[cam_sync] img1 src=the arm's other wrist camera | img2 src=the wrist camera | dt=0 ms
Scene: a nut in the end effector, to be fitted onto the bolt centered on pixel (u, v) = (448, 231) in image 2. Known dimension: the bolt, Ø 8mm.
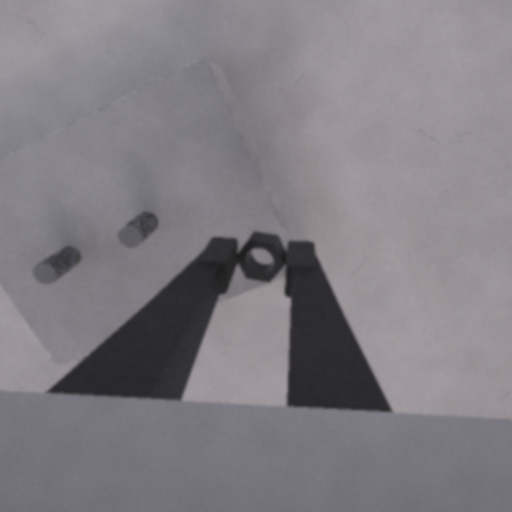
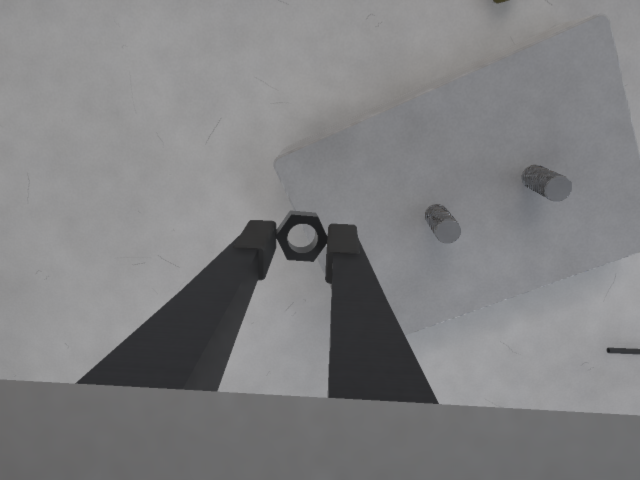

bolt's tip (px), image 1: [129, 236]
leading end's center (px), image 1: [264, 251]
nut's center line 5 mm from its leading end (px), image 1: [261, 258]
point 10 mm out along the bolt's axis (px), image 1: [117, 246]
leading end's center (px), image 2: [300, 233]
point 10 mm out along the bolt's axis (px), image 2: [456, 243]
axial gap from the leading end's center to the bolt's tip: 8.0 mm
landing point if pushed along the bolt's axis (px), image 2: [302, 224]
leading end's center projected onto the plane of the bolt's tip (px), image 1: [266, 243]

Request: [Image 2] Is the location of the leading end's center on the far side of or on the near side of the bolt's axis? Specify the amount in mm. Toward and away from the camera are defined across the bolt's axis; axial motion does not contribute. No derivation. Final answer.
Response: near side, 13.1 mm

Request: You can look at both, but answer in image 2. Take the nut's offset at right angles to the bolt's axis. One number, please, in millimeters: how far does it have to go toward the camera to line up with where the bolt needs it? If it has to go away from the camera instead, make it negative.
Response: -13.1 mm

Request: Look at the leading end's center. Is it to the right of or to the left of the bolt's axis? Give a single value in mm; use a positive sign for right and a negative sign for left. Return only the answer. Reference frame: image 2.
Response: -42.1

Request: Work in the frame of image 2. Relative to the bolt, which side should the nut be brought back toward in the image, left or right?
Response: Right

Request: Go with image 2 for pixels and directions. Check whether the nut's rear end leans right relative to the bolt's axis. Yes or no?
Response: yes

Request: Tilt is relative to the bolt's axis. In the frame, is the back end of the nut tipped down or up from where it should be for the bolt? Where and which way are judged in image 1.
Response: down

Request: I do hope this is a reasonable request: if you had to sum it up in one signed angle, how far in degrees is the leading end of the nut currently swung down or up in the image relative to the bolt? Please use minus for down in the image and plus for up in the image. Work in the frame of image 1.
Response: +6°
